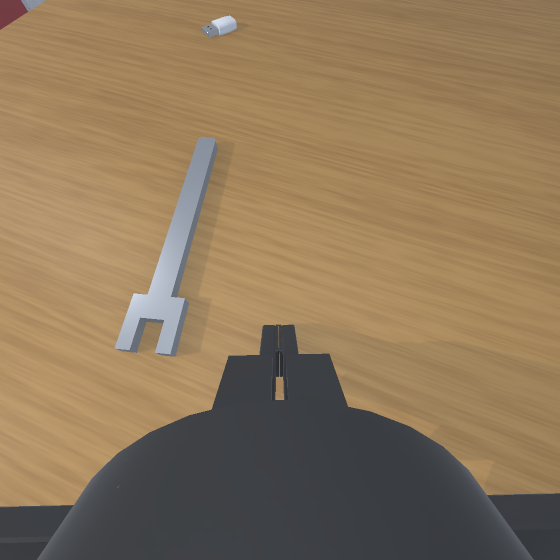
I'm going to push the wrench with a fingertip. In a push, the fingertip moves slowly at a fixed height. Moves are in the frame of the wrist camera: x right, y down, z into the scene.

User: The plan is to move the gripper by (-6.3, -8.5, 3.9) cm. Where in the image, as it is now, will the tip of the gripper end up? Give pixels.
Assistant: (185, 197)

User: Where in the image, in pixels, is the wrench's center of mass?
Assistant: (180, 236)

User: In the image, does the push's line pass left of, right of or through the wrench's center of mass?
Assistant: Right of it

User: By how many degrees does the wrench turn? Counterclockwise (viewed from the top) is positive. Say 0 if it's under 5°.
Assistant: 13

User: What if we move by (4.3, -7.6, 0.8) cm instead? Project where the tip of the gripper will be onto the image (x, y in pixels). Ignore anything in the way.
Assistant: (355, 196)
